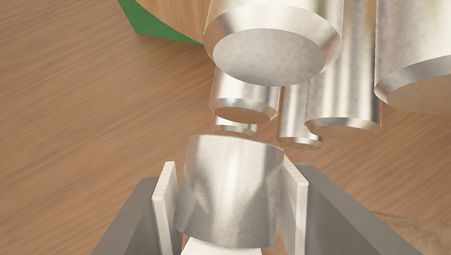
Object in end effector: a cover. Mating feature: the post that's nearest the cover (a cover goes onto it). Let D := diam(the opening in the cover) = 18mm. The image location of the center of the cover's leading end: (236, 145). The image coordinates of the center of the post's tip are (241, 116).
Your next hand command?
It's lined up and straight, so guide it straight on.
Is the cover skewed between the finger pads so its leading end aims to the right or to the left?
right
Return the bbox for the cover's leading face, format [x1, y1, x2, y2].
[189, 133, 284, 153]
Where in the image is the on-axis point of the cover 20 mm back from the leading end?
(223, 231)
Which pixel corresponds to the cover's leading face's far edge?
(235, 150)
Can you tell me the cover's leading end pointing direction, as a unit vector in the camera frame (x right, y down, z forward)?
[0.16, -0.96, 0.21]
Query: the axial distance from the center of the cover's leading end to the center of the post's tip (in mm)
7.4 mm
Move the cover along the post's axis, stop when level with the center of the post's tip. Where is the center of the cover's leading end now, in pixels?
(241, 116)
